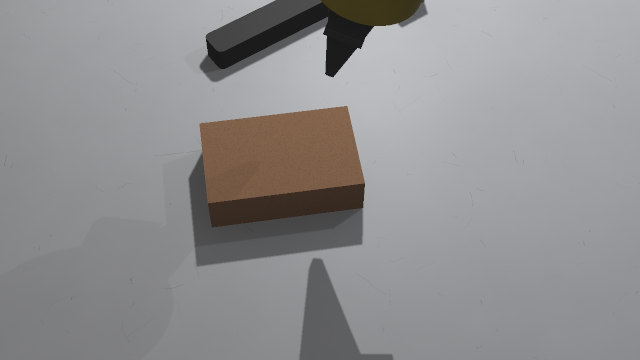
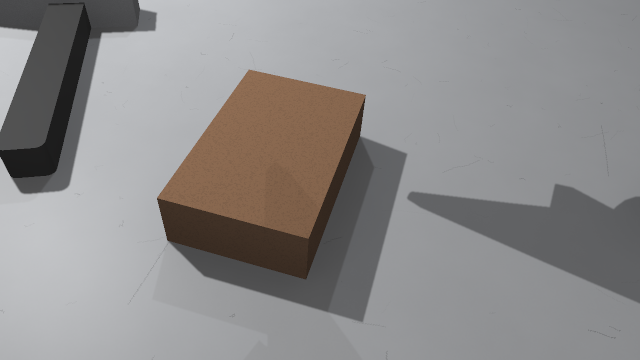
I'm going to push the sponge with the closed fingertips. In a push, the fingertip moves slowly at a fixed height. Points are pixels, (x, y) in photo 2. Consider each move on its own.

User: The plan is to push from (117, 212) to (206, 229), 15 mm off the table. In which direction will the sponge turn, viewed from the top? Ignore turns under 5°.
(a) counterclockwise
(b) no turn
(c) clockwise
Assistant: a

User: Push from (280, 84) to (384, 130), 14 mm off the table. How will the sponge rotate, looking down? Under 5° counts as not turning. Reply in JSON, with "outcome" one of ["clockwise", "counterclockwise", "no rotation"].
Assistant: {"outcome": "clockwise"}

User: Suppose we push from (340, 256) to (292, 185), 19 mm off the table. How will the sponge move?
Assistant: It slides, and turns clockwise by about 15° (seen from above).

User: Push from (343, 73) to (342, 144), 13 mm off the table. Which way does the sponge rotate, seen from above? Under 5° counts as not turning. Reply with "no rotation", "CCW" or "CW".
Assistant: CW

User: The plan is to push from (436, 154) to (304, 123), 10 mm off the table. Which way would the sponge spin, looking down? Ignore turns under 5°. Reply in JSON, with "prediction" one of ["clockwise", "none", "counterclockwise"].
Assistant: {"prediction": "counterclockwise"}

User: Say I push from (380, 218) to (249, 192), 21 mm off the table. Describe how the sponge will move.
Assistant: It slides, and turns clockwise by about 30° (seen from above).
